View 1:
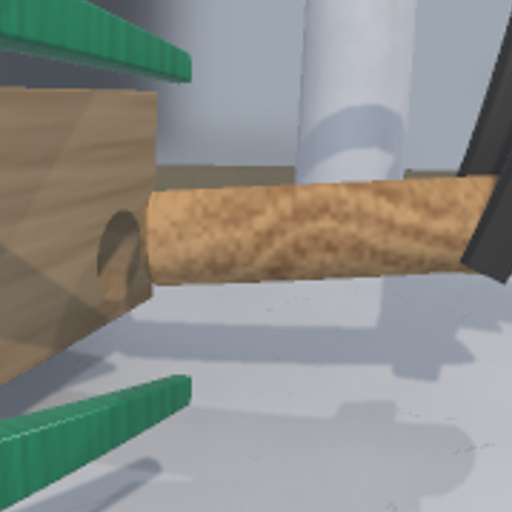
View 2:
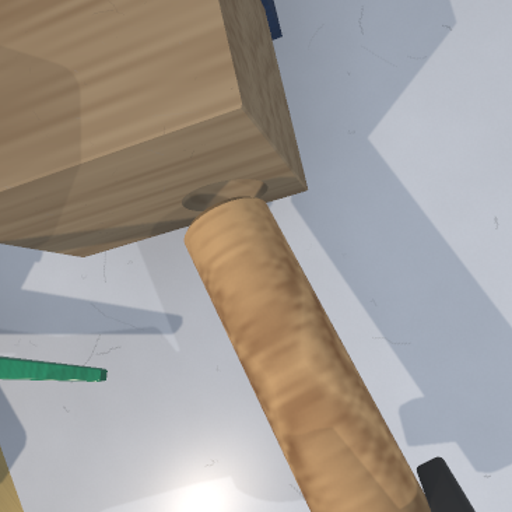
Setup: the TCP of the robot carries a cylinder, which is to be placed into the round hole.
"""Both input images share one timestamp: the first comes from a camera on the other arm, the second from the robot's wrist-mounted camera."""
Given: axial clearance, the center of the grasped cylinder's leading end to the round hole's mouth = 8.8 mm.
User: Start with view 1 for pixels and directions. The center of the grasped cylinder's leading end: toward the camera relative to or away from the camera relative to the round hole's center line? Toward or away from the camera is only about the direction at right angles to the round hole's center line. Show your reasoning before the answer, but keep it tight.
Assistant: View 1: tip at (148, 239), round hole at (120, 255)
View 2: tip at (224, 220), round hole at (225, 196)
Let g be the gap along the axis, d the offset away from view 1's camera, and s the offset downward in view 1
s ≈ -5.8 mm
In view 1 it looks 7.2 mm out along the axis: 0.89 g + 0.46 d + 0.01 s = 7.2
In view 2 it looks -1.8 mm across the axis (right is positive): 1.0 d + 0.06 s = -1.8
Solving: g = 8.9 mm, d = -1.5 mm
Final answer: toward
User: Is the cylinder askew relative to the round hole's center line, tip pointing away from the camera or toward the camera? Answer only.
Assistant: toward
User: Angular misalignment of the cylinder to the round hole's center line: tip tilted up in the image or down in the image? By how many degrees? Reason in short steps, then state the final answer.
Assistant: Tip at (148, 239)
50 mm back along its center line: (329, 231)
If it were straight, that would be at (326, 260)
The difference has a component of 31.2 px up in the image
At about 3.79 px/mm, that's 31.2 / 3.79 = 8.2 mm
Its rear end leans asin(8.2 / 50) = 9° that way, so its tip points down in the image
Final answer: 9 deg down
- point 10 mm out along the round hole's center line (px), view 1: (151, 260)
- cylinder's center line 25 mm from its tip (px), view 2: (261, 293)
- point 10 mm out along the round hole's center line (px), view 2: (232, 227)
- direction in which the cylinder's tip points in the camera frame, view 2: [-0.45, -0.85, 0.27]
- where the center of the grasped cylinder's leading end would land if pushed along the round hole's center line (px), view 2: (218, 191)
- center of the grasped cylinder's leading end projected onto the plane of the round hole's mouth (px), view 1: (120, 235)
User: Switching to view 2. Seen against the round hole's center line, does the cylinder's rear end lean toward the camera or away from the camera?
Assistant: toward
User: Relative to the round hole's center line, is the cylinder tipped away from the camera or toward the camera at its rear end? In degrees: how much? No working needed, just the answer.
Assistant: 11 deg toward
